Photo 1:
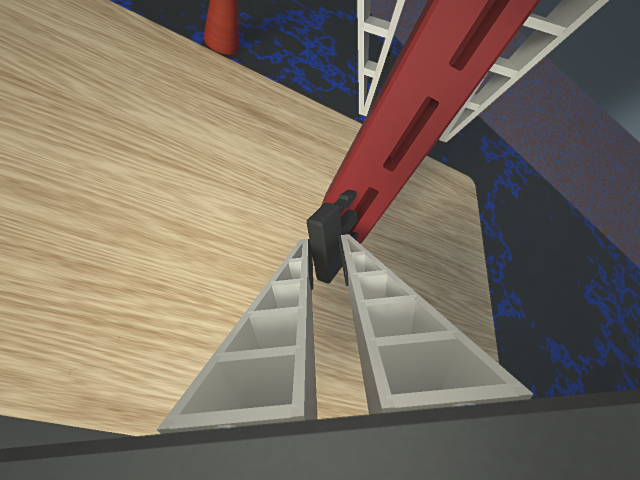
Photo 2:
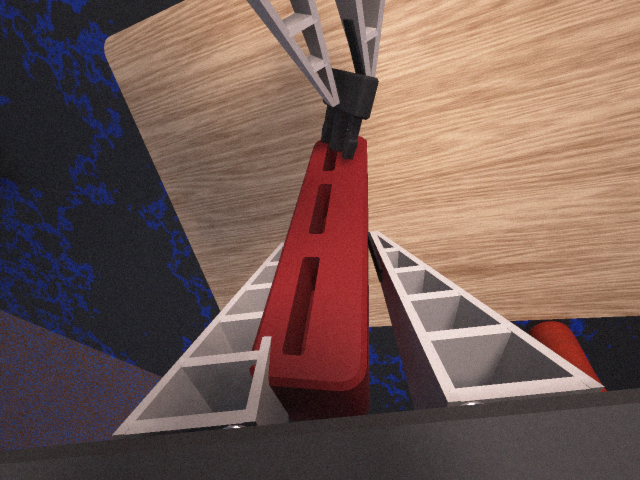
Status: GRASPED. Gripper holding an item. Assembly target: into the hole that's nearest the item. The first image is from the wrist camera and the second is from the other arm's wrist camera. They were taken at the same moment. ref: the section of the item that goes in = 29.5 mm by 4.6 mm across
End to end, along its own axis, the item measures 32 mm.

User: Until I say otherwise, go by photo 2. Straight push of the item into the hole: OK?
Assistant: No. Tilt the item's rear end 18° to the left and 11° nearer to the camera, pivoting on its leading end. Turn it 30° clockwise, as seen from its rear end. Shift the item 2.3 mm to the left. Then push it straight in.
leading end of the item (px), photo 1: (353, 214)
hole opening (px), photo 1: (358, 213)
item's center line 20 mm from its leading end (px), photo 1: (332, 238)
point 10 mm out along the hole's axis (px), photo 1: (356, 225)
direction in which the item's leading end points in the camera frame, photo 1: [0.52, -0.58, 0.62]
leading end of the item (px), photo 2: (335, 149)
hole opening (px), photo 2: (331, 154)
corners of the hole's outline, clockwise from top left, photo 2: (328, 141), (339, 140), (334, 170), (322, 171)
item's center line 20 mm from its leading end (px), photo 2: (345, 103)
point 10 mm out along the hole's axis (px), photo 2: (328, 134)
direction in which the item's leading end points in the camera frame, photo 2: [-0.18, 0.83, 0.53]
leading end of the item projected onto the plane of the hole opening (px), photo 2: (336, 153)
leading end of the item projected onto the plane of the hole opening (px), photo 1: (353, 212)
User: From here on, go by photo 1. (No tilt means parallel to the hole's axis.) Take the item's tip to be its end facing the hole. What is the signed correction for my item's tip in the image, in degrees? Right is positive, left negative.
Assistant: -20°
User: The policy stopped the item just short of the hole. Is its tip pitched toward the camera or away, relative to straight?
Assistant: Its tip is pitched toward the camera.
